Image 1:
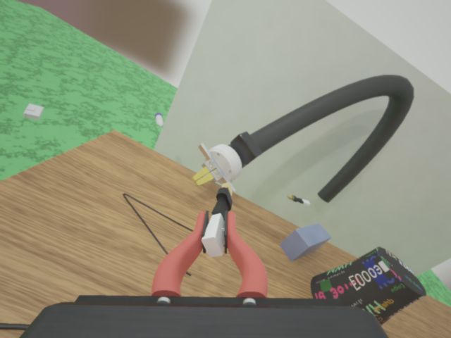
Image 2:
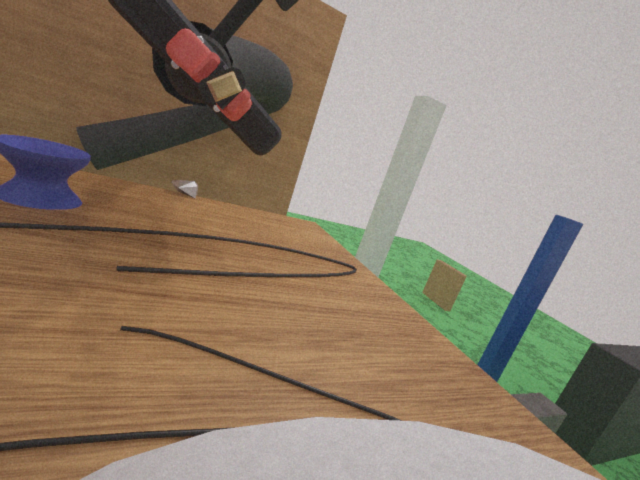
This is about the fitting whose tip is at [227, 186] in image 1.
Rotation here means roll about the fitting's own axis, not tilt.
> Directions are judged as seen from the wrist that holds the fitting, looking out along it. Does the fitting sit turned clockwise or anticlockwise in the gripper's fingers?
Anticlockwise
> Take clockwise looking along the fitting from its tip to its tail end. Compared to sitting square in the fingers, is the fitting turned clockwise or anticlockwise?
Clockwise
